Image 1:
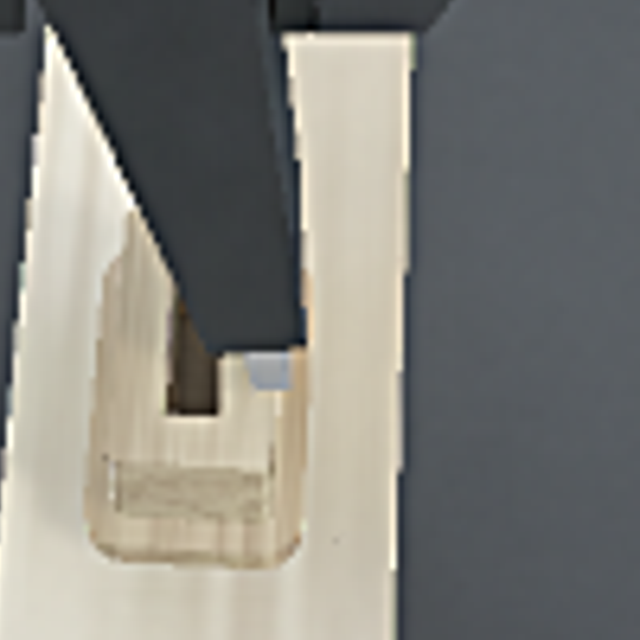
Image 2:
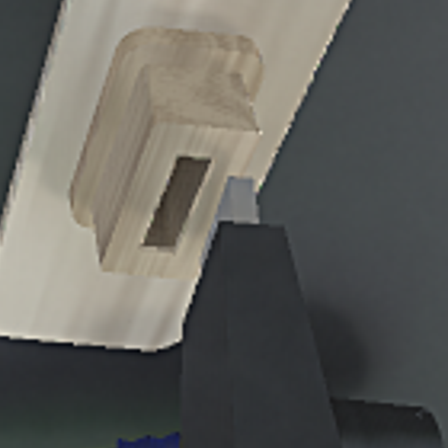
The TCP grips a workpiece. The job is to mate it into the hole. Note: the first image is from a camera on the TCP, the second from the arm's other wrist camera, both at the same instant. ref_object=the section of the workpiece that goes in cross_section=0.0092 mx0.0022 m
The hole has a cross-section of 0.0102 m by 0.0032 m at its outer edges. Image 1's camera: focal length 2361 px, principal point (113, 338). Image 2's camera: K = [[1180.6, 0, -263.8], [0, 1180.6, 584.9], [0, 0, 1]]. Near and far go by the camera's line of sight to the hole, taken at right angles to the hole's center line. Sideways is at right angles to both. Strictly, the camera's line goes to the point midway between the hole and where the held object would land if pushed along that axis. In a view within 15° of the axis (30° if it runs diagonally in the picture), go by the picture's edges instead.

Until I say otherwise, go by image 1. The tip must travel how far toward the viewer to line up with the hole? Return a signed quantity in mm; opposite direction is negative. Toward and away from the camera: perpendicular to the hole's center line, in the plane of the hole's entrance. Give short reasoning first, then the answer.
Image 1: tip at (270, 322), hole at (197, 334)
Image 2: tip at (225, 217), hole at (176, 206)
Let g be the gap along the axis, d the offset away from image 1's camera, and s the offset to the right in image 1
s ≈ 4.4 mm
In image 1 it looks 0.5 mm out along the axis: 0.4 g + 0.92 d - 0.04 s = 0.5
In image 2 it looks 2.4 mm out along the axis: 0.61 g - 0.71 d + 0.34 s = 2.4
Solving: g = 1.6 mm, d = 0.1 mm
So: 0.1

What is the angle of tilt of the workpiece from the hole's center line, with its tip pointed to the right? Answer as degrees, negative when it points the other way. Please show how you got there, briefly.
Tip at (270, 322)
30 mm back along its center line: (208, 73)
If it were straight, that would be at (275, 71)
The difference has a component of 67.2 px to the left
At about 20.81 px/mm, that's 67.2 / 20.81 = 3.2 mm
Its rear end leans asin(3.2 / 30) = 6° that way, so its tip points to the right
So: 6

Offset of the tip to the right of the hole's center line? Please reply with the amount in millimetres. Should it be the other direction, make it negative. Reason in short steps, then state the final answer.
Tip at (270, 322), hole at (197, 334)
Gap along the axis ≈ 1.6 mm
Pushed straight in, it lands at (270, 332)
Its miss has a component of 73.0 px to the right
Scale that way ≈ 16.59 px/mm
Offset = 73.0 / 16.59 = 4.4 mm
So: 4.4

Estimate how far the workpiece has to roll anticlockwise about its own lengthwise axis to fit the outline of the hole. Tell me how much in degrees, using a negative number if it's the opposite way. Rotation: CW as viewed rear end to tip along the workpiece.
-5

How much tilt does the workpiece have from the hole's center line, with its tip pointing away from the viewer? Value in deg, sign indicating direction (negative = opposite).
0
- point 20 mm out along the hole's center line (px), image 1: (189, 184)
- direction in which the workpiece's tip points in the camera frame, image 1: [0.16, 0.39, 0.90]
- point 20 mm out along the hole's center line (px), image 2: (209, 347)
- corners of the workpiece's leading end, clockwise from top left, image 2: (228, 176), (251, 178), (223, 256), (201, 254)
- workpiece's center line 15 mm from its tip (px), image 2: (235, 320)
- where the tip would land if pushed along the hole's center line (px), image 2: (223, 207)

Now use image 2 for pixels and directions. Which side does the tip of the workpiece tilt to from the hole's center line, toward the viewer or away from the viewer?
away
